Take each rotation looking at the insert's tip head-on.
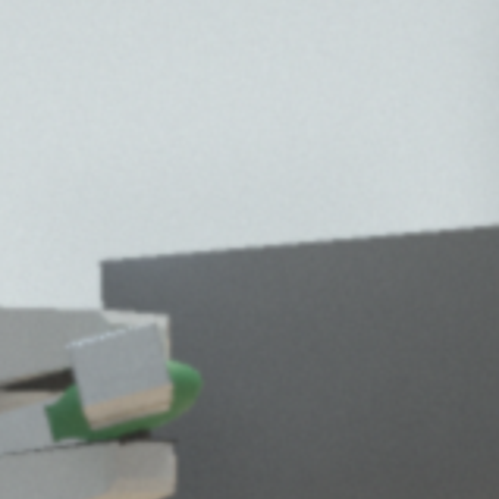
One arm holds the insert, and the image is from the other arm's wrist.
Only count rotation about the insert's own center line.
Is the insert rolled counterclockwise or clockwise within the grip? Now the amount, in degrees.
12 degrees counterclockwise
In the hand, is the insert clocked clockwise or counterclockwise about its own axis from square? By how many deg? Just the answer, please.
12 degrees counterclockwise
